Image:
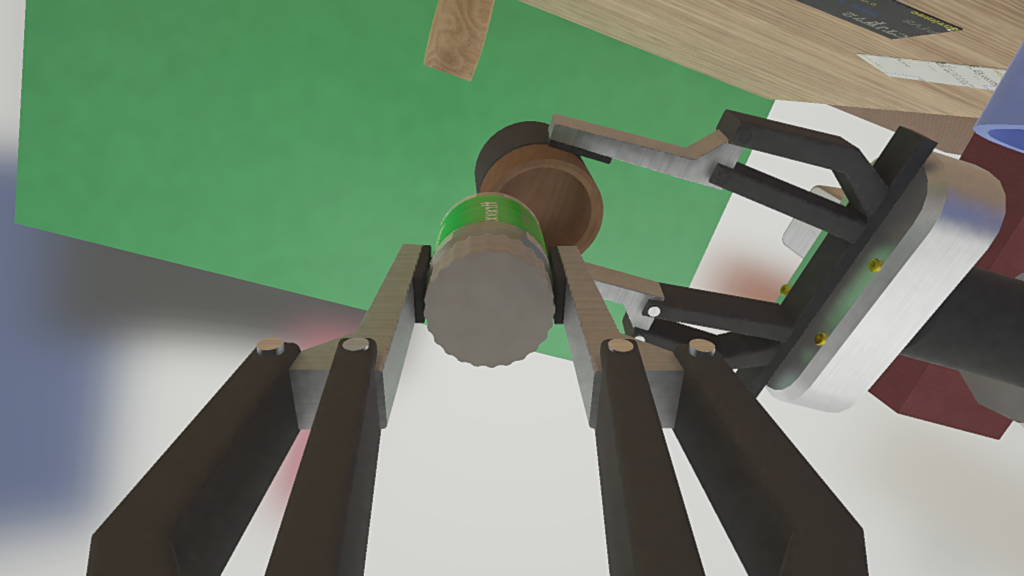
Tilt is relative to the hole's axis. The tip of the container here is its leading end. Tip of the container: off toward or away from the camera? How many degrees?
Away, 10°
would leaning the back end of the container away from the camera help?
yes
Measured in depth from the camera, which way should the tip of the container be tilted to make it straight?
Toward the camera
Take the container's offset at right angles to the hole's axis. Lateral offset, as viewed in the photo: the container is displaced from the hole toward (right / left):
Left
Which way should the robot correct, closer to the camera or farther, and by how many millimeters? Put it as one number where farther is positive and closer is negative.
+5 mm
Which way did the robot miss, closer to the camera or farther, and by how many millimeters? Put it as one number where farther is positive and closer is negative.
-5 mm
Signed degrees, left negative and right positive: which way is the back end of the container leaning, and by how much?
-2°
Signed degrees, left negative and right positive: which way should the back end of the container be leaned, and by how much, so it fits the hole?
+2°
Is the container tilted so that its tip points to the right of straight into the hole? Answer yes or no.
yes
